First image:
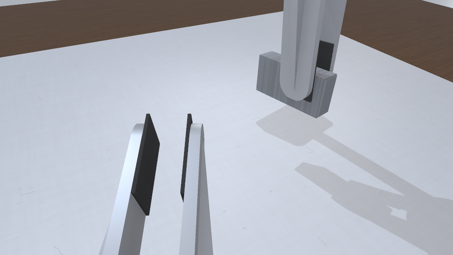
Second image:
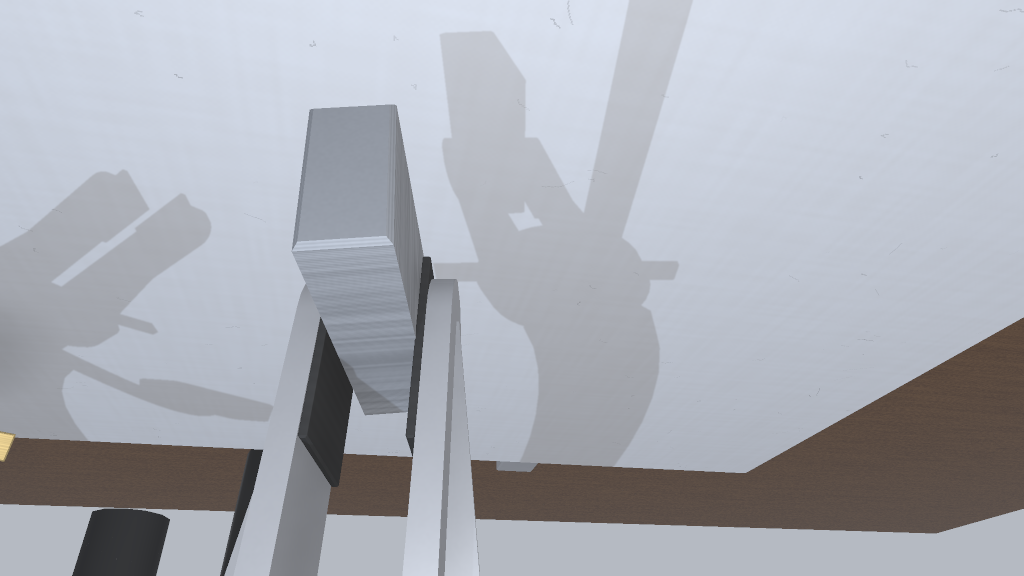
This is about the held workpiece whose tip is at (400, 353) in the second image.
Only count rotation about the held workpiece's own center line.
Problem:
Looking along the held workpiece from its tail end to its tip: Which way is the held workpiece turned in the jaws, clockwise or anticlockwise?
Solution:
anticlockwise

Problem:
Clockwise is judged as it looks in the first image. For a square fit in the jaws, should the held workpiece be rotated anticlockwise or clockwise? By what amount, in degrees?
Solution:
anticlockwise, 5°

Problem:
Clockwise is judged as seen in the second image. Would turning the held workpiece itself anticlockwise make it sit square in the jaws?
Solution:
no

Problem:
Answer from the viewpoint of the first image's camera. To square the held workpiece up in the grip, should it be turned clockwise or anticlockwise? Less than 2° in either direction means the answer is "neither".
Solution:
anticlockwise

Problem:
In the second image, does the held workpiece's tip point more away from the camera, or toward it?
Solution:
away

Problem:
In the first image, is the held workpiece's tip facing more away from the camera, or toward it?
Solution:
toward
